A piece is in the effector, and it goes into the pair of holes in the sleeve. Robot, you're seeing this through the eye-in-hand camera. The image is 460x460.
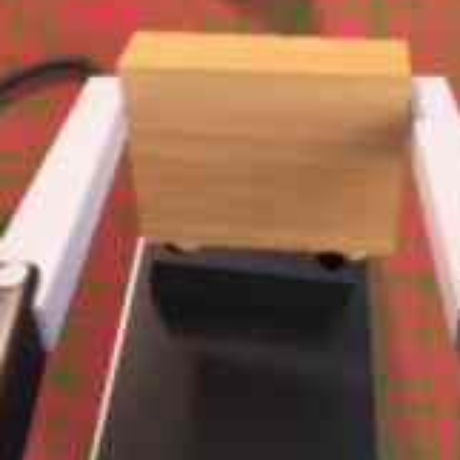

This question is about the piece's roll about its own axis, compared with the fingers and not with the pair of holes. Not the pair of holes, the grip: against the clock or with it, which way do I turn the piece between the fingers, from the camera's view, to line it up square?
against
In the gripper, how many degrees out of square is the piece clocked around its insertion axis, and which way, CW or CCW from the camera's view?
4° CW
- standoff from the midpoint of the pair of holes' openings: 1.57 cm
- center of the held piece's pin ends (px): (270, 245)
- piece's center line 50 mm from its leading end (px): (266, 83)
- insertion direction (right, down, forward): [-0.15, 0.75, 0.65]
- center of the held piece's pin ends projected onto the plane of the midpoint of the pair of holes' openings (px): (263, 278)
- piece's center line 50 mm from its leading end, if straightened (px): (301, 111)
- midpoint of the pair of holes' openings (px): (256, 250)
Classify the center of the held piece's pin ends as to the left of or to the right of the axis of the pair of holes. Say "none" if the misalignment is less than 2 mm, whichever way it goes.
right
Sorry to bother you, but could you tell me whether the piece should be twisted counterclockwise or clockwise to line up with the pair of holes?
Counterclockwise
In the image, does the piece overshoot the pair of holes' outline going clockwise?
Yes.
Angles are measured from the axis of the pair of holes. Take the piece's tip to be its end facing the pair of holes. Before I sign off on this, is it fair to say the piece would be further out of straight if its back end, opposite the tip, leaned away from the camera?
Yes
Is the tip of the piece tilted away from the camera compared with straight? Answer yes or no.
no
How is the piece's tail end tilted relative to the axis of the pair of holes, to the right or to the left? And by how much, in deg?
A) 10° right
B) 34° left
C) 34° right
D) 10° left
D
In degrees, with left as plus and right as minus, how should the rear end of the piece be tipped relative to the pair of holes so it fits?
-10°
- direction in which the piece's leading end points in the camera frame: [0.00, 0.86, 0.51]
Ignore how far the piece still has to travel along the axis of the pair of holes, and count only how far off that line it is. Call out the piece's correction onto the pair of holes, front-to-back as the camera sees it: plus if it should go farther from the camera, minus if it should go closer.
+8.3 mm
